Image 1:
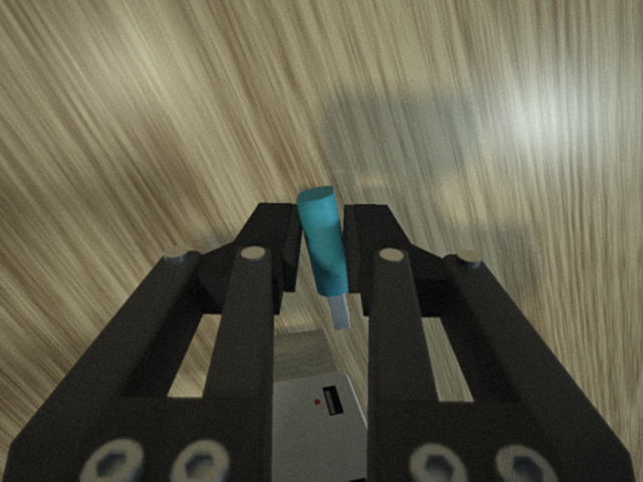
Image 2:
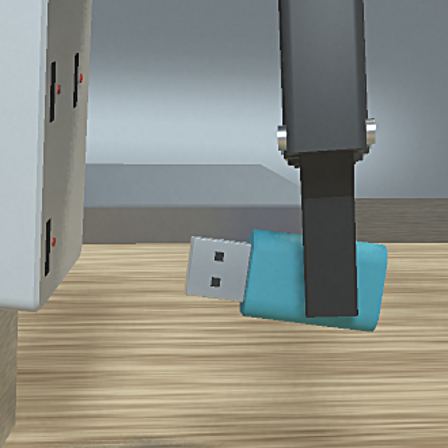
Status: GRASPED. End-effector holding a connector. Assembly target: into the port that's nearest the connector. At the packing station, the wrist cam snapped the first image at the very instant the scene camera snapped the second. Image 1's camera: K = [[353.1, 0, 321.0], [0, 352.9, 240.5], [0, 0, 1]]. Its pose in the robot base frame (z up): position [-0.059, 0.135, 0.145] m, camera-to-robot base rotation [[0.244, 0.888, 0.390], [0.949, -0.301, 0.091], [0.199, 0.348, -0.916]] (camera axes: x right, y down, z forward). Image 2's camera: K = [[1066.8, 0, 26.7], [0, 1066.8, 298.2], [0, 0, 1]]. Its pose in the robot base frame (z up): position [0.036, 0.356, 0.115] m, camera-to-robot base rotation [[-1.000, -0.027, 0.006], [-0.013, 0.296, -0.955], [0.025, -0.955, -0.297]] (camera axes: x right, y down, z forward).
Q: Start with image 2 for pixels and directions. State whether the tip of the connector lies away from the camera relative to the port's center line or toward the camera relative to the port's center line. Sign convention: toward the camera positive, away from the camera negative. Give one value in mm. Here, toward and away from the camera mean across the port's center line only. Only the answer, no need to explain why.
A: 3.4
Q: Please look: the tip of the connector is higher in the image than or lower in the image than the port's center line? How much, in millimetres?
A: lower, 1.2 mm
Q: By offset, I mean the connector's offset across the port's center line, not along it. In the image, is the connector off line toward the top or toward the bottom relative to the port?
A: Toward the bottom
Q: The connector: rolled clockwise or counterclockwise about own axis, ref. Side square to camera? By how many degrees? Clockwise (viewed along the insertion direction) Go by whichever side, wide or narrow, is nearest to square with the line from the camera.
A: counterclockwise, 3.0°
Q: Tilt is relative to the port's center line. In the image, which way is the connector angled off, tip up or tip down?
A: Tip up
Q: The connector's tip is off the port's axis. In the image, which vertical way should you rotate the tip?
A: Down
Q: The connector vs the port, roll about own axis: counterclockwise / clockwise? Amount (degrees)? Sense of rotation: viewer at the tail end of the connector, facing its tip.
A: clockwise, 12.1°
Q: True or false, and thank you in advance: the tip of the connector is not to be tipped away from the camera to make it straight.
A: False
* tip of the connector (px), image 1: (342, 318)
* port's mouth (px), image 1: (332, 399)
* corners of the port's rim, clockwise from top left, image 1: (321, 387), (335, 385), (344, 413), (329, 415)
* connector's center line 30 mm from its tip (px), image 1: (321, 223)
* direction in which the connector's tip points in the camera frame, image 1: [0.20, 0.93, 0.31]
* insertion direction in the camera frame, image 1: [0.03, 0.93, 0.36]
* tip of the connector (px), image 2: (188, 265)
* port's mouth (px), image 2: (47, 247)
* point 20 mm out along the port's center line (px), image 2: (140, 255)
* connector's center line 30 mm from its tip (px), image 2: (334, 283)
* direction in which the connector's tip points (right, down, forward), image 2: [-0.99, -0.12, 0.04]
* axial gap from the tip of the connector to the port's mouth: 30.5 mm
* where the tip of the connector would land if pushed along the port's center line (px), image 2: (44, 253)
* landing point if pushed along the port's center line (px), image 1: (343, 397)
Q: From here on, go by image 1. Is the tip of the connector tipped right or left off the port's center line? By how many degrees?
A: right, 9.8°
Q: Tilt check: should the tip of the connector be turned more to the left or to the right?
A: left
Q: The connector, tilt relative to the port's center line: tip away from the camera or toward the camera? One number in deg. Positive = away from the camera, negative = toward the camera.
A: -2.6
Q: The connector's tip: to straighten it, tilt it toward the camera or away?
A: Away, by 2.6°.
